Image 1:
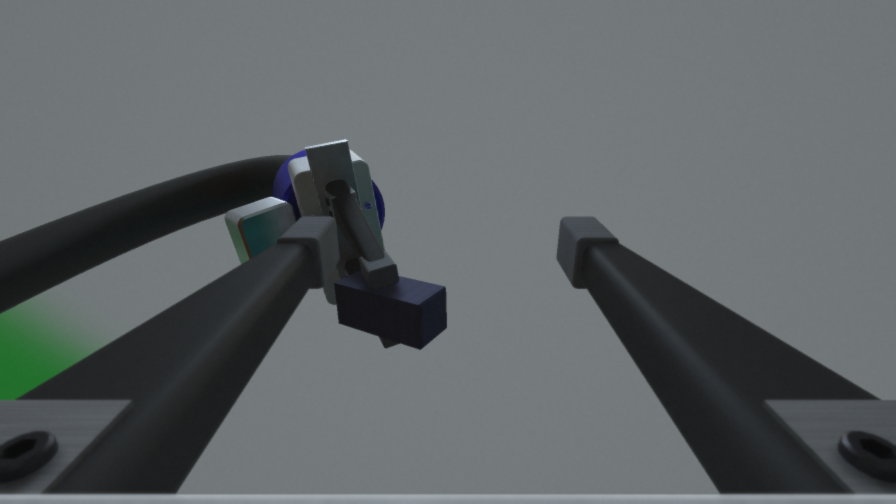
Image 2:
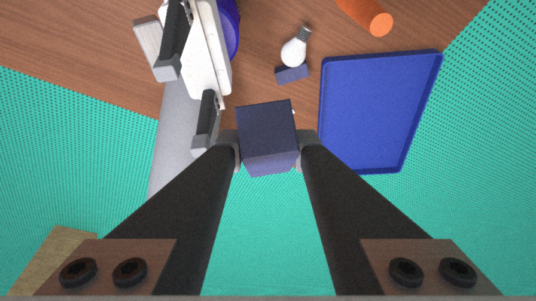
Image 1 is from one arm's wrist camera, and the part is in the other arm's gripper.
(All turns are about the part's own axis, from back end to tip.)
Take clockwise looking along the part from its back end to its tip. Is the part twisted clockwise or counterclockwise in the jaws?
Counterclockwise

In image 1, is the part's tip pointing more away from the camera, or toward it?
Toward

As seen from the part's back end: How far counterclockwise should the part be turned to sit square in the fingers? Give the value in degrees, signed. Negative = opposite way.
-9

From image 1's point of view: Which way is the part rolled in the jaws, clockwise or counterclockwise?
Clockwise

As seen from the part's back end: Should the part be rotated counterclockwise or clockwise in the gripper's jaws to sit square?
Clockwise
